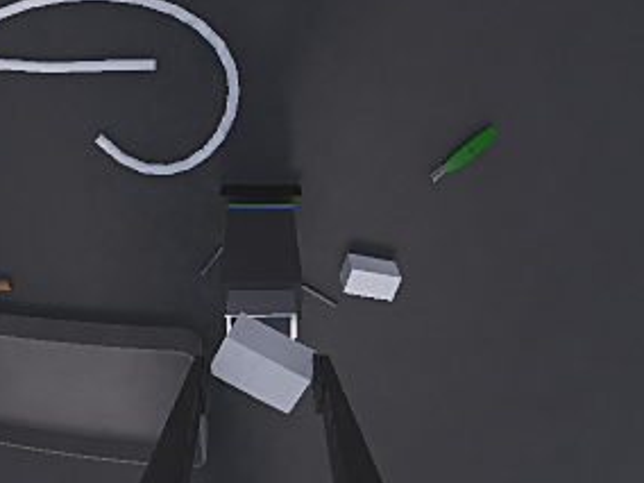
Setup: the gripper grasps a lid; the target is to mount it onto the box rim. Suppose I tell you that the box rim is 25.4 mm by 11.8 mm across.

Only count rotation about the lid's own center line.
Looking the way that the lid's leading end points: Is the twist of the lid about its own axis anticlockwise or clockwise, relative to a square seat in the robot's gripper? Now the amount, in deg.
25.6° clockwise

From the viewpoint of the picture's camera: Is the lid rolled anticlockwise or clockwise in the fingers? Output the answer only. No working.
Clockwise

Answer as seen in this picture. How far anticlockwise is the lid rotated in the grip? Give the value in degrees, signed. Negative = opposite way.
-25.6

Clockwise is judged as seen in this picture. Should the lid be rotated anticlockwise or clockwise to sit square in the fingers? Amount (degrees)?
25.6° anticlockwise
